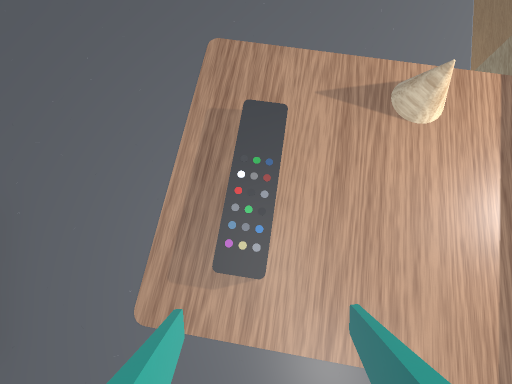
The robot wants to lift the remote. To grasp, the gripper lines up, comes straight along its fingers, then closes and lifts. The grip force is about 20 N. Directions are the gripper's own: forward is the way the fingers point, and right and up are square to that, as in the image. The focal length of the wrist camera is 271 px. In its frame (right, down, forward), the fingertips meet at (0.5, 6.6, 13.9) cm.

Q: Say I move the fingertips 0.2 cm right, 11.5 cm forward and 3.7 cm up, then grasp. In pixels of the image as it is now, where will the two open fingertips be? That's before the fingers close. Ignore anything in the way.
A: (216, 208) and (309, 205)

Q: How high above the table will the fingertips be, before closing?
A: 1.2 cm

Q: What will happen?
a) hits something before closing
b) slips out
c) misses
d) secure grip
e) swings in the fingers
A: d

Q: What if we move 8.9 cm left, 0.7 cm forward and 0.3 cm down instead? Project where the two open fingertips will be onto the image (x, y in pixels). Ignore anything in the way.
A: (23, 324) and (181, 319)

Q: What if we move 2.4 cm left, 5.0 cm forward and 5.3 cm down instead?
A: (173, 349) and (290, 345)

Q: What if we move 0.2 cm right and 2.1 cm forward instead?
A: (196, 300) and (340, 296)

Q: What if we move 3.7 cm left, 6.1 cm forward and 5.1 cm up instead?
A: (149, 205) and (268, 202)

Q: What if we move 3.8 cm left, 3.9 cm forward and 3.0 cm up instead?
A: (136, 243) and (269, 239)

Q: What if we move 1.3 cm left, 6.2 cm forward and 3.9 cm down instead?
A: (191, 320) and (303, 317)

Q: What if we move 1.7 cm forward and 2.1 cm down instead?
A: (193, 338) and (338, 334)

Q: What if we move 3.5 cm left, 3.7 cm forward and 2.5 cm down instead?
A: (148, 324) and (276, 321)
